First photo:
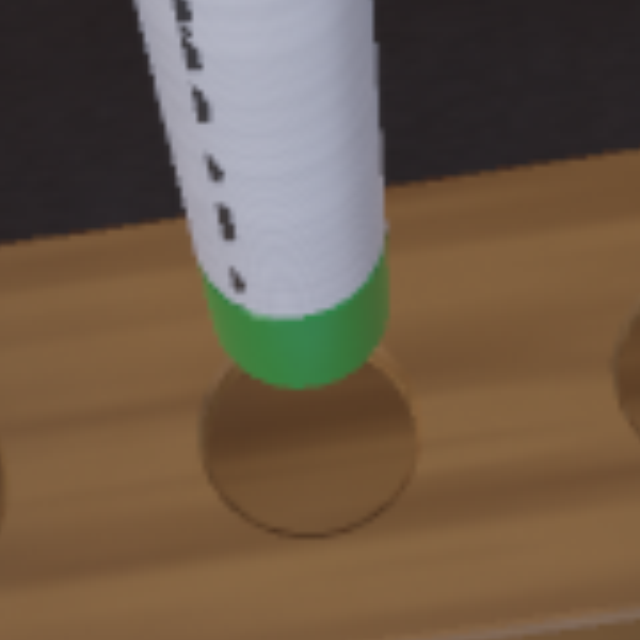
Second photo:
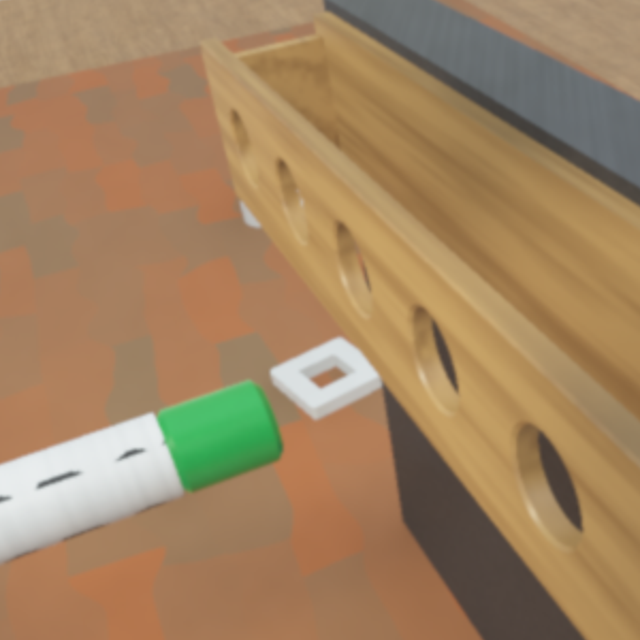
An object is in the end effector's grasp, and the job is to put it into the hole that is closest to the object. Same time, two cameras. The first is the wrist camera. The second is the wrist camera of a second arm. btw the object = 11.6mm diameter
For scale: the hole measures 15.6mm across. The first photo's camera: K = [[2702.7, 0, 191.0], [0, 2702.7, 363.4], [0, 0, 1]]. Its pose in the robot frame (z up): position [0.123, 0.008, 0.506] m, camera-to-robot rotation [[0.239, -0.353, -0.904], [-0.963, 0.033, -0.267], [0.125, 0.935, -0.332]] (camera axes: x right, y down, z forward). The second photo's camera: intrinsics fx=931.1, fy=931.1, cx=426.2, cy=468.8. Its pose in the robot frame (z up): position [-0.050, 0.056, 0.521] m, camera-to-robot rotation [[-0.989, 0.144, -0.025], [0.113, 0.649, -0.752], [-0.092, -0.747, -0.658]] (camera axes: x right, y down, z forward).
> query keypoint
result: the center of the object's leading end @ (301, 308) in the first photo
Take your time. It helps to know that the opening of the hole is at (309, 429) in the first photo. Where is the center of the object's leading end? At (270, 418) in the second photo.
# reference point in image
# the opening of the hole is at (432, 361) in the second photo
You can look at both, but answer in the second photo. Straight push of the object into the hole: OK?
Yes. It's lined up and straight, so push it straight in.
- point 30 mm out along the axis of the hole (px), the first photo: (288, 286)
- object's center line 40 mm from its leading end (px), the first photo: (260, 37)
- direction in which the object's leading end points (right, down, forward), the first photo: [0.09, 0.33, 0.94]
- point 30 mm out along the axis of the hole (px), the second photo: (229, 432)
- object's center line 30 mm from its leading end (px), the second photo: (47, 498)
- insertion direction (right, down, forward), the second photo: [0.90, -0.35, 0.27]
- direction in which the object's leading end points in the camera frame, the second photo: [0.90, -0.35, 0.27]
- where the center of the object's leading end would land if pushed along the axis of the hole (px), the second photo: (431, 362)
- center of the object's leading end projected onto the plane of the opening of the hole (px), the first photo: (316, 421)
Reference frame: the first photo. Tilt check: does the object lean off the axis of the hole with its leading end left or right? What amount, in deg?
0°
